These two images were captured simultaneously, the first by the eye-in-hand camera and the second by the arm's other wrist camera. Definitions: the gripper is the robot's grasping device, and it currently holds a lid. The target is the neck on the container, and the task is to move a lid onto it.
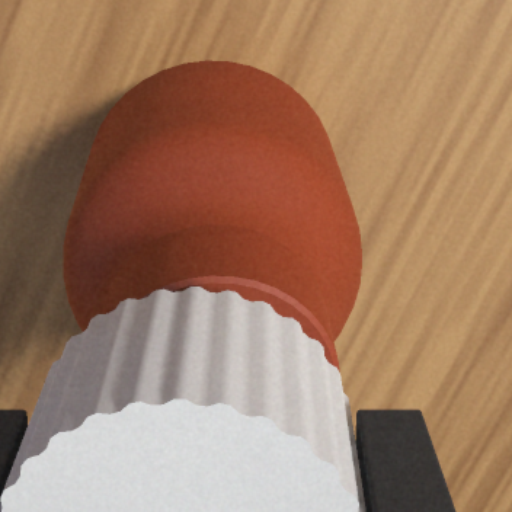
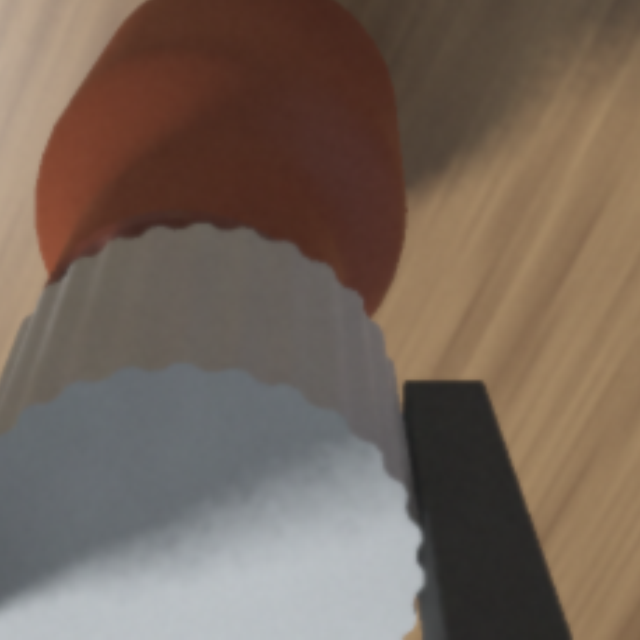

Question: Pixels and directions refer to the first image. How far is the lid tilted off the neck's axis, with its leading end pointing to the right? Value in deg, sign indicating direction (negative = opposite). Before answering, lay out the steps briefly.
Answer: Leading end at (194, 429)
10 mm back along its center line: (190, 471)
If it were straight, that would be at (194, 473)
The difference has a component of 3.7 px to the left
At about 6.96 px/mm, that's 3.7 / 6.96 = 0.5 mm
Its tail end leans asin(0.5 / 10) = 3° that way, so its leading end points to the right
Answer: 3
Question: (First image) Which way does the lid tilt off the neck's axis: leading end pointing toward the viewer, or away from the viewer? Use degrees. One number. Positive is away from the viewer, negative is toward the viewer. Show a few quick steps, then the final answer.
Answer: Leading end at (194, 429)
10 mm back along its center line: (190, 471)
If it were straight, that would be at (194, 473)
The difference has a component of 1.8 px toward the viewer
At about 5.82 px/mm, that's 1.8 / 5.82 = 0.3 mm
Its tail end leans asin(0.3 / 10) = 2° that way, so its leading end points away from the viewer
Answer: 2
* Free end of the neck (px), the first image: (215, 391)
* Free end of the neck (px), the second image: (184, 358)
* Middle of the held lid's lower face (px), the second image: (201, 401)
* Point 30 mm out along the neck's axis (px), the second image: (147, 511)
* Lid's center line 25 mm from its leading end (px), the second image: (185, 549)
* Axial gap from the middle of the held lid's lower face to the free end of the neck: 9.6 mm
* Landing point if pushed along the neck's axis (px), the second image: (210, 359)
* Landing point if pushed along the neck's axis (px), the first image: (195, 392)
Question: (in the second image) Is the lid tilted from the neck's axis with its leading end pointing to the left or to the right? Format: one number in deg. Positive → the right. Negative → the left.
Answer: -3
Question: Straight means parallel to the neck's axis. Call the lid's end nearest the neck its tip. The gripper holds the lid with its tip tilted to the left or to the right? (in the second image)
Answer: The tip is tilted to the left.
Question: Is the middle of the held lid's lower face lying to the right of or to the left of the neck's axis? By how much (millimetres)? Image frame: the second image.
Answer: Right, 3.3 mm
